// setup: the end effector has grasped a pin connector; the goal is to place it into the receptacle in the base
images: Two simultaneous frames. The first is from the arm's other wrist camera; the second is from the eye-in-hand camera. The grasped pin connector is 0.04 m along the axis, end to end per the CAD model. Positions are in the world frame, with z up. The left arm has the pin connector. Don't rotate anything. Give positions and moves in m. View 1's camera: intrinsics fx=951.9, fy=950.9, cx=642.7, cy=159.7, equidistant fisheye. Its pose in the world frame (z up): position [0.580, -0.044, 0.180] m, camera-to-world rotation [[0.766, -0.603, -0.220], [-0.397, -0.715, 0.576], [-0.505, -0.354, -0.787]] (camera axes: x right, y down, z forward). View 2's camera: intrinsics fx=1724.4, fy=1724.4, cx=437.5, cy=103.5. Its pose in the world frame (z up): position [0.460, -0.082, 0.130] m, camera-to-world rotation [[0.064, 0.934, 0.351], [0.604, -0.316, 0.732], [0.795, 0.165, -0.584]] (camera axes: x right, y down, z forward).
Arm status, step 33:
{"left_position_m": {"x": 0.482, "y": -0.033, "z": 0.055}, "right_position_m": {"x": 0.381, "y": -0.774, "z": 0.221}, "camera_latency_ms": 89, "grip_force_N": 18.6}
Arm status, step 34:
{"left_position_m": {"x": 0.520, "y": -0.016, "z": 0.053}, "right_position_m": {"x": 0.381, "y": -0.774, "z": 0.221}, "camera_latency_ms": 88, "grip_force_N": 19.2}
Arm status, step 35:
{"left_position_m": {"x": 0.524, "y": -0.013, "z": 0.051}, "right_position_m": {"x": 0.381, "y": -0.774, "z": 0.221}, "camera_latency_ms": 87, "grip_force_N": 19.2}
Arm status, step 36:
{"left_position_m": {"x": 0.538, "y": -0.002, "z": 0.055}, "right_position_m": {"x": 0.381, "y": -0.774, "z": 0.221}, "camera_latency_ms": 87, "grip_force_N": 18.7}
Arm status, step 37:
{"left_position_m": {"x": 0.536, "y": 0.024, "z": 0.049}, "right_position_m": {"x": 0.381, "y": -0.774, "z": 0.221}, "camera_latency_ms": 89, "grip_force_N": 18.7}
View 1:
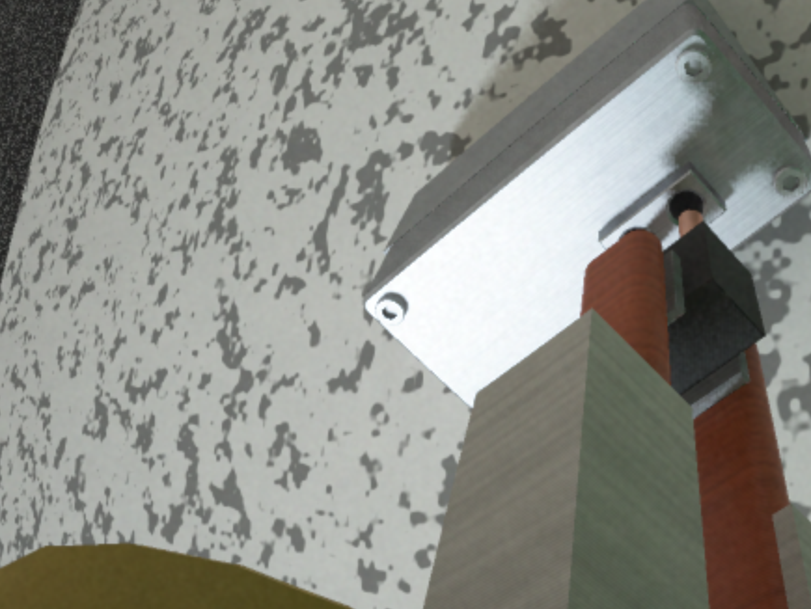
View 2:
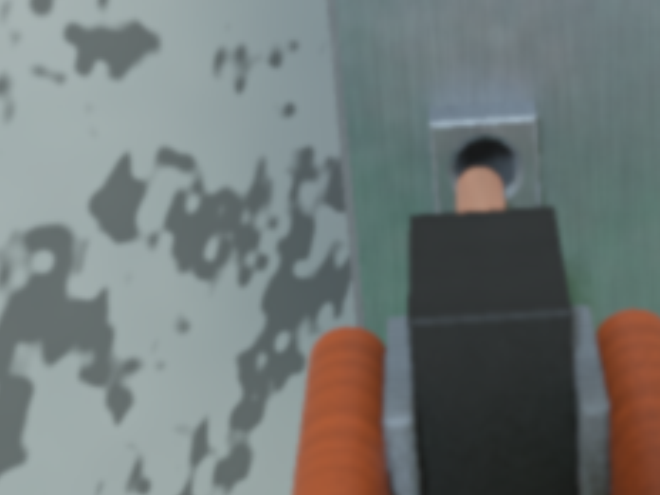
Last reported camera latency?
89 ms
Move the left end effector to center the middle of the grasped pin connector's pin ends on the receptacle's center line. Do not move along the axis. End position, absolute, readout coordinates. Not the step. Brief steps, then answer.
Now at {"x": 0.536, "y": 0.024, "z": 0.049}
Move by {"x": 0.000, "y": 0.001, "z": 0.001}
x: 0.536 + 0.000 = 0.536
y: 0.024 + 0.001 = 0.025
z: 0.049 + 0.001 = 0.050
Answer: {"x": 0.536, "y": 0.025, "z": 0.050}
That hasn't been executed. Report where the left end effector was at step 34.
{"x": 0.520, "y": -0.016, "z": 0.053}
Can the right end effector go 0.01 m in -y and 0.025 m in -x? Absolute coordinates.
{"x": 0.356, "y": -0.784, "z": 0.221}
